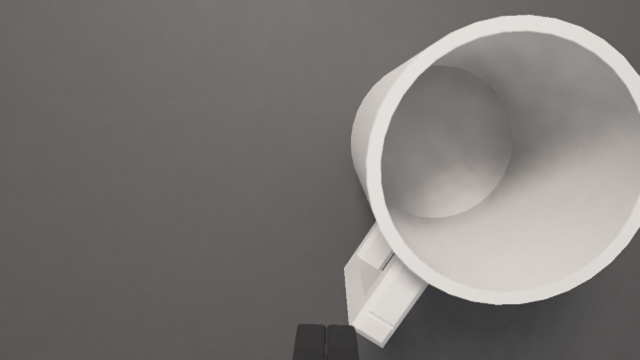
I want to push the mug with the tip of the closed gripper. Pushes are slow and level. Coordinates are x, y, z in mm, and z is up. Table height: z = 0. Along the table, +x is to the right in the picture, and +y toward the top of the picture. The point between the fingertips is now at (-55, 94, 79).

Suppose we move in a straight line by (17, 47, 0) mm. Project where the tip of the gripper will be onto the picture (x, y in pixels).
(389, 182)

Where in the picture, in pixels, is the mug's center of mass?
(447, 164)

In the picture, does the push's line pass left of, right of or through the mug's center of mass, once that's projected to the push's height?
Left of it

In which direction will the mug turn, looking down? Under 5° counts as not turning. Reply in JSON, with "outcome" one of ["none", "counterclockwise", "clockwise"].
{"outcome": "clockwise"}
